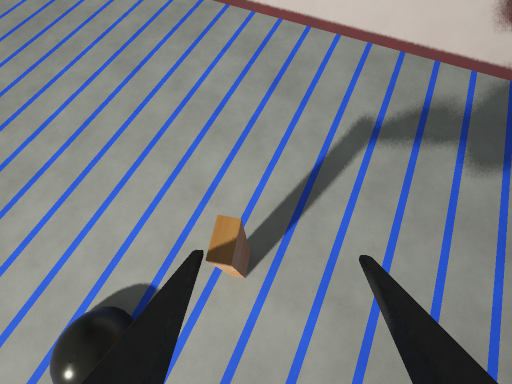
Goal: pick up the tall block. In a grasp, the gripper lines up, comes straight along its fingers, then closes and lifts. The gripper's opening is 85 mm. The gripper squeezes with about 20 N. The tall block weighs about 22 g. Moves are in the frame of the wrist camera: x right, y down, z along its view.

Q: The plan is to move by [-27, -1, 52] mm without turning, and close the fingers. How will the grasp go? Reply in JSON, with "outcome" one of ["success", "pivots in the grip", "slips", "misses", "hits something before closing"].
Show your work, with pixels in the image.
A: Open fingertips: [183, 234] and [293, 237]
Their height above the table: 56 mm
Way in: clear.
The fingers overlap it by 37 mm from their tips.
Width at the pads: 16 mm
Once gripped, the pads press on it head-on.
Weight: about 22 g
Center of mass: [235, 254]
The pads can hold that.
Answer: {"outcome": "success"}
